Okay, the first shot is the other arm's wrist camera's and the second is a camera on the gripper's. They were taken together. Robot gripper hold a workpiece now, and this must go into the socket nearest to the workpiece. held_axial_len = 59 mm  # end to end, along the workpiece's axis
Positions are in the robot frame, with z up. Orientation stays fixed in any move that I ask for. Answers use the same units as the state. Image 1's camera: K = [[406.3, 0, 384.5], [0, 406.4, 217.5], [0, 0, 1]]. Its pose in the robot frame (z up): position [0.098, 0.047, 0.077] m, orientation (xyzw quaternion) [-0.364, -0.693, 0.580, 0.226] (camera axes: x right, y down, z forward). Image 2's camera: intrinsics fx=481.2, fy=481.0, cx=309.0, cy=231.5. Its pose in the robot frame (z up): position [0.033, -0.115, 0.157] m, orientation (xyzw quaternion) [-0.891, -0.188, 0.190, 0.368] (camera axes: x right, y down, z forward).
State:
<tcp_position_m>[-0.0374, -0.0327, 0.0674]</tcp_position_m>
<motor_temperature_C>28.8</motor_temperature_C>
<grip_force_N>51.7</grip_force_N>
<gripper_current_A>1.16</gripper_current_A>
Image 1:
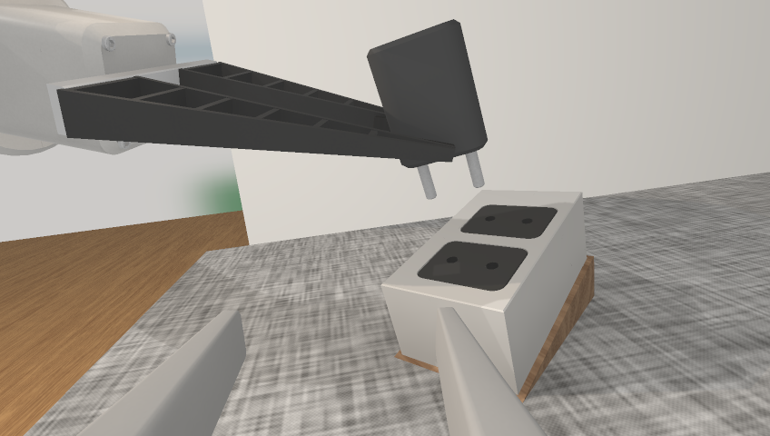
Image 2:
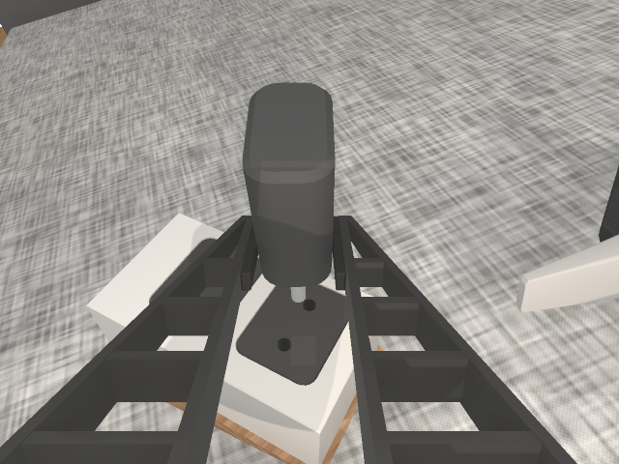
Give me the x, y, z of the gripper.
[-0.0374, -0.0327, 0.0674]
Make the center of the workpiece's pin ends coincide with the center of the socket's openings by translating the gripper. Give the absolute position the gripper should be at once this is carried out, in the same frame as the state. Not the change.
[-0.0465, -0.0327, 0.0348]
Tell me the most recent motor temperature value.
28.8 C
